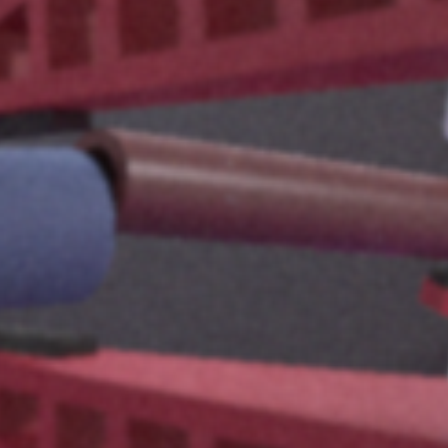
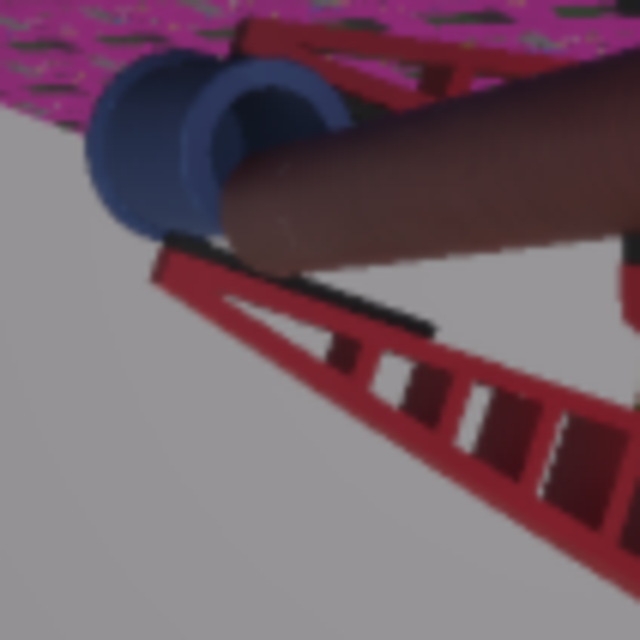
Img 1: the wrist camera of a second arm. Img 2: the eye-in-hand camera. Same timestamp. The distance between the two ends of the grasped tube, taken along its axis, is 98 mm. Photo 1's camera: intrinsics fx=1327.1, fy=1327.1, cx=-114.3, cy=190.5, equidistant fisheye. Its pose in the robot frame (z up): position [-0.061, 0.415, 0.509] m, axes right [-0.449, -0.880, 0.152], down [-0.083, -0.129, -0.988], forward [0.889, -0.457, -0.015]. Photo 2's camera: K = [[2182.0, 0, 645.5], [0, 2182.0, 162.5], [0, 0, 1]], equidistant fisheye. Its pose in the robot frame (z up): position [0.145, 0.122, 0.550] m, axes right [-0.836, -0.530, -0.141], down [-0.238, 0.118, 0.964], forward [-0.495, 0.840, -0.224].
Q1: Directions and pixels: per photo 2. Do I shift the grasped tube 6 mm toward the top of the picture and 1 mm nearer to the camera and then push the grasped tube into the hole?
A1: Not yet. Tilt the grasped tube's back end 6° toward the bottom of the picture, pivoting on its tip. Then make that move, and slide it straight in.
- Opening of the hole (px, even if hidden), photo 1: (70, 226)
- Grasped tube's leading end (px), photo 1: (94, 180)
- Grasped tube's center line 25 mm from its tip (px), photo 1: (240, 196)
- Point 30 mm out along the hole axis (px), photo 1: (252, 219)
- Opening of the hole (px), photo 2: (271, 150)
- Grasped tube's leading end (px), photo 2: (280, 212)
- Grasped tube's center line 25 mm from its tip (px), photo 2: (375, 193)
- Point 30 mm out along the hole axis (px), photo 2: (392, 156)
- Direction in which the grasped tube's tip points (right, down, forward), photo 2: [-0.49, 0.09, 0.87]
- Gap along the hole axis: 2 mm
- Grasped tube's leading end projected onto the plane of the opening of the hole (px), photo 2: (272, 211)
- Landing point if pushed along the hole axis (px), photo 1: (79, 180)
